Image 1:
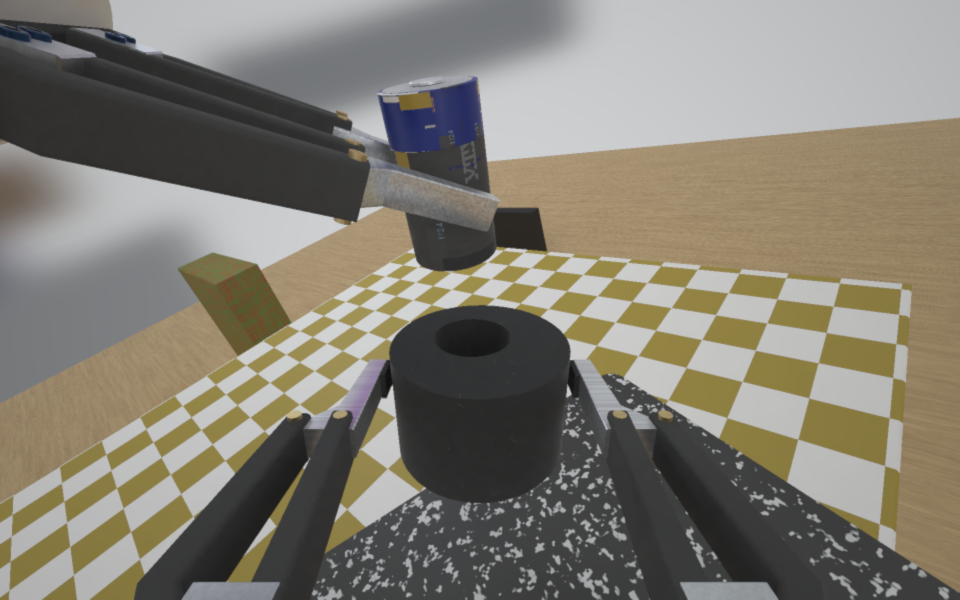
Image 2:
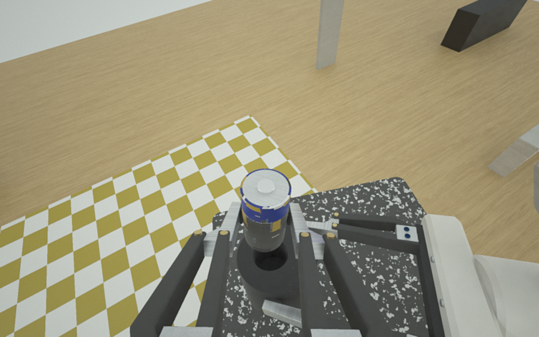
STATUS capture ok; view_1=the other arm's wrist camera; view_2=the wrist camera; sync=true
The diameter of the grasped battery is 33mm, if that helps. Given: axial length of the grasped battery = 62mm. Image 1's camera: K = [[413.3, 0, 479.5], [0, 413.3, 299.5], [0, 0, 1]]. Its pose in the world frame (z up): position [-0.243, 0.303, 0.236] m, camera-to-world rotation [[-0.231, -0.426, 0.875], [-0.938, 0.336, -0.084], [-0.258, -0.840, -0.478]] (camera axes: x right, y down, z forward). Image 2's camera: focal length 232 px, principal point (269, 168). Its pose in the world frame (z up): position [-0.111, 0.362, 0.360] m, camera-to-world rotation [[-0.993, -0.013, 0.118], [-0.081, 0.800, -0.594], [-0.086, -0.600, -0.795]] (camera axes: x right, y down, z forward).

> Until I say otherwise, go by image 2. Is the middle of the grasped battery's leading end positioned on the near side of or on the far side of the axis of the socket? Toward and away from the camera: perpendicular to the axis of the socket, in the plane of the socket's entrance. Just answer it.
near side
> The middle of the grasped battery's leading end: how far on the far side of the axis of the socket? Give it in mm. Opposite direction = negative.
-6
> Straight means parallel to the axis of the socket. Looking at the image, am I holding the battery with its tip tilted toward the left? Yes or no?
Yes
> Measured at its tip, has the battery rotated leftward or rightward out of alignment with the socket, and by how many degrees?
Leftward, 5°
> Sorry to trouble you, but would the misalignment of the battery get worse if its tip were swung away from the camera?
Yes
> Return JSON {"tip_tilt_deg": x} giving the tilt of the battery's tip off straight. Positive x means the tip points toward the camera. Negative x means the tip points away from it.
{"tip_tilt_deg": -10}
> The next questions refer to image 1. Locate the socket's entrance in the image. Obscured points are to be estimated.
(472, 336)
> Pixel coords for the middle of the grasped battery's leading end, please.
(456, 251)
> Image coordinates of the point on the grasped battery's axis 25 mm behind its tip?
(445, 191)
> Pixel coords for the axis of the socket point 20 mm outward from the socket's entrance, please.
(471, 295)
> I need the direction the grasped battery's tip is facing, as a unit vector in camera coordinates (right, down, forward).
[0.12, 0.82, 0.55]
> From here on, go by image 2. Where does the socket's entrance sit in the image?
(270, 253)
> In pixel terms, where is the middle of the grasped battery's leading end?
(264, 232)
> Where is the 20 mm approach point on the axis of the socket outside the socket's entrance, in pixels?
(268, 241)
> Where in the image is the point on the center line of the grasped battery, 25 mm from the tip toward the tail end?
(265, 216)
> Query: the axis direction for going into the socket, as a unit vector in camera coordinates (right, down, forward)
[0.09, 0.79, 0.60]
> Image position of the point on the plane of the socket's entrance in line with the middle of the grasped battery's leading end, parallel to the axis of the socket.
(269, 259)
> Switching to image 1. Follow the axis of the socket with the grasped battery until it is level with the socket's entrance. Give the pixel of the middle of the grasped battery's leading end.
(458, 337)
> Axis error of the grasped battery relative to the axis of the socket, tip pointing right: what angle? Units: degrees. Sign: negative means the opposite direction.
7
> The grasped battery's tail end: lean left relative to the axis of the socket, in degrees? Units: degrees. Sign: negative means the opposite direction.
7
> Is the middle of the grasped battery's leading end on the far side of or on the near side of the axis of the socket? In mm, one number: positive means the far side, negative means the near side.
-1
